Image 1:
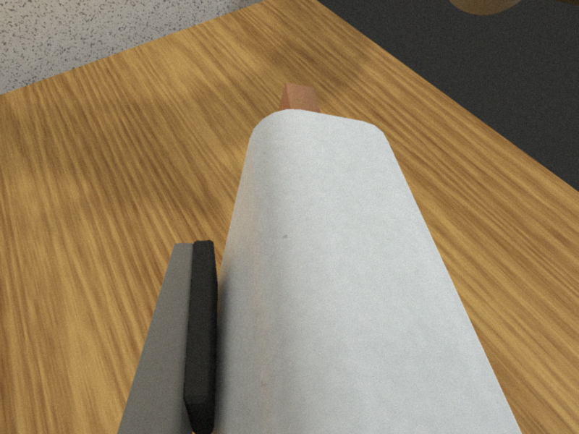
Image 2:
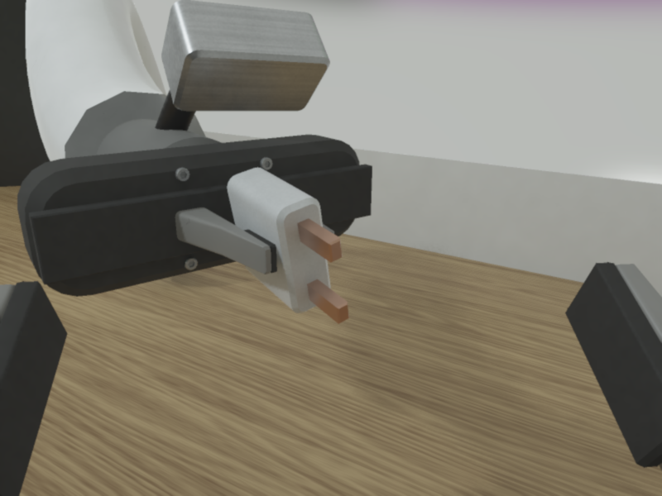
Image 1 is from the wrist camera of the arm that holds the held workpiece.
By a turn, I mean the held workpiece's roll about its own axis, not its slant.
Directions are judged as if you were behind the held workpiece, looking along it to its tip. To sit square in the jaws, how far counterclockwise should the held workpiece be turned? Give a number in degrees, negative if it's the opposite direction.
12
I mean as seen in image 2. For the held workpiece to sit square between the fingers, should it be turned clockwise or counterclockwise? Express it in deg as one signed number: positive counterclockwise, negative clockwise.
-12
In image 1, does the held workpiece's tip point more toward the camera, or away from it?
away
